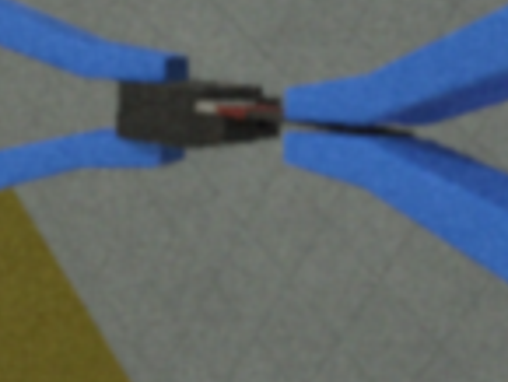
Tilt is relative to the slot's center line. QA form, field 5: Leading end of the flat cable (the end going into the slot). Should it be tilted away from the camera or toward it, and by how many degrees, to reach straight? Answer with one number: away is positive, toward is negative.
-4°

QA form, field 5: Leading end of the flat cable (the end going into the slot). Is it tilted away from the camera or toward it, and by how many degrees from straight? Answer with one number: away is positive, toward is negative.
4°

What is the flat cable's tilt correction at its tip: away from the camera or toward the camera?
The tip needs 4° toward the camera.

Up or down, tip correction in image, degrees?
Down 2°

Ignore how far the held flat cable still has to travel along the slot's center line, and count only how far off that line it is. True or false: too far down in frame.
False

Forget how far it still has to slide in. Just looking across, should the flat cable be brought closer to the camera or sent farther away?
farther away
